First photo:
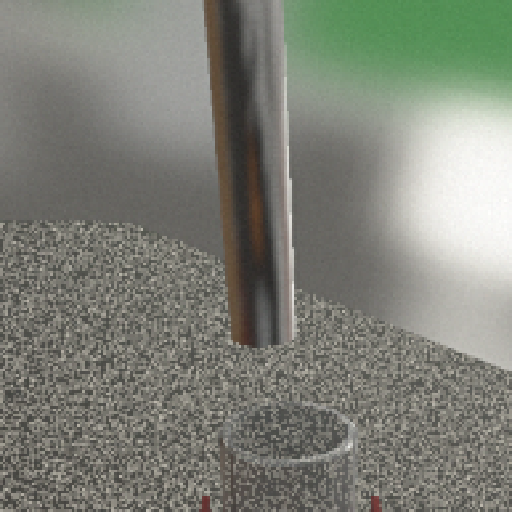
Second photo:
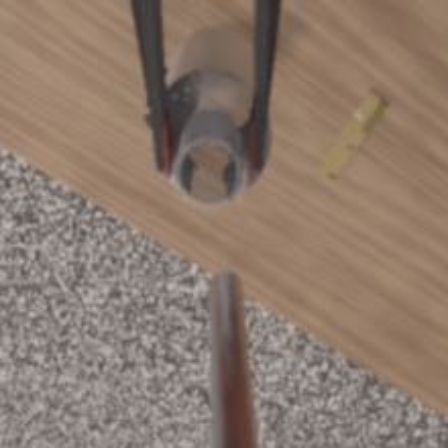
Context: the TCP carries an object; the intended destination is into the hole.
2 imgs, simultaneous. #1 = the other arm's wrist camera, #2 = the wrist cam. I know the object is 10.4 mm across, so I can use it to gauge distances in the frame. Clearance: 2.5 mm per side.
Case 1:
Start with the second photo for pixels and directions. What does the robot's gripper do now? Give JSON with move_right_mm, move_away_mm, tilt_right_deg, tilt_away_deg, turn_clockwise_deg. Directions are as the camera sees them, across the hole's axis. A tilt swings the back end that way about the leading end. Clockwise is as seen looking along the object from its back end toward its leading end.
{"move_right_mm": -5.9, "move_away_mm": -31.3, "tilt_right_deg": -2, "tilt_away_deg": -1, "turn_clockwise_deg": 0}
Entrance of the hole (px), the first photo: (288, 430)
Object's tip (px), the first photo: (263, 335)
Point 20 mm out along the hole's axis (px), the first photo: (286, 274)
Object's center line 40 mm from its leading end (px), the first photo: (245, 44)
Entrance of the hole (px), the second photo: (209, 174)
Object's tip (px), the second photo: (225, 287)
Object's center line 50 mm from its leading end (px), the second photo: (231, 382)
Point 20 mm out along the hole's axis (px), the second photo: (207, 200)
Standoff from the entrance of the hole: 0.7 mm
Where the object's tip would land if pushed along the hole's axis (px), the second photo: (225, 286)
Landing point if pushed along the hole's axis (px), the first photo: (263, 339)
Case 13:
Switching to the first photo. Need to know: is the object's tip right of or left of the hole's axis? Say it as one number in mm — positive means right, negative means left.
-3.3
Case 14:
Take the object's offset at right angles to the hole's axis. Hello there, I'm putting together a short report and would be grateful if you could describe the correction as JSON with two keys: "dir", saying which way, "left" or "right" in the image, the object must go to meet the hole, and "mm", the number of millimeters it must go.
{"dir": "right", "mm": 3.3}
